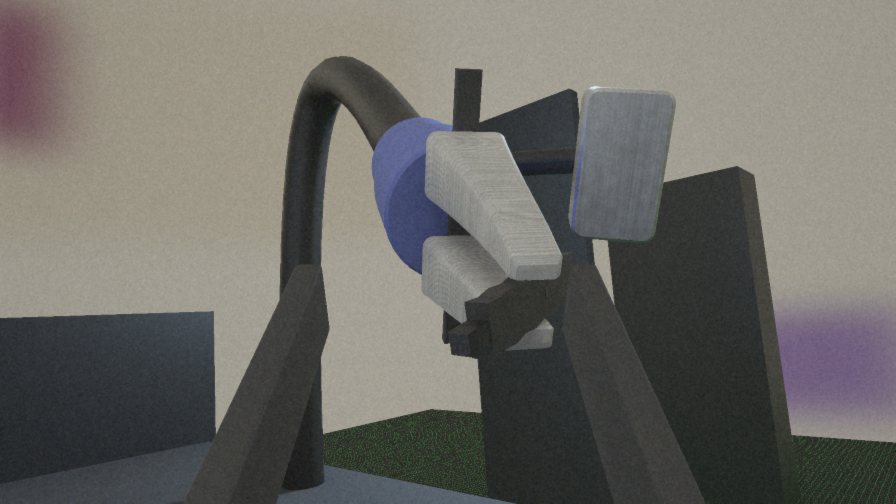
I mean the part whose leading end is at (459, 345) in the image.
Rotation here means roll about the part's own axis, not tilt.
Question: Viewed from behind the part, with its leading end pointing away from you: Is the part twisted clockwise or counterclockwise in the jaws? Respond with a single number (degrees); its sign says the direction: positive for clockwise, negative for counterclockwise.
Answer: 13
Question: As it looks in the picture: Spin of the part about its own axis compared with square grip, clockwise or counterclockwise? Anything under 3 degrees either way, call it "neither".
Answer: counterclockwise
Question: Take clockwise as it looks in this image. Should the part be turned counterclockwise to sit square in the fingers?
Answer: no
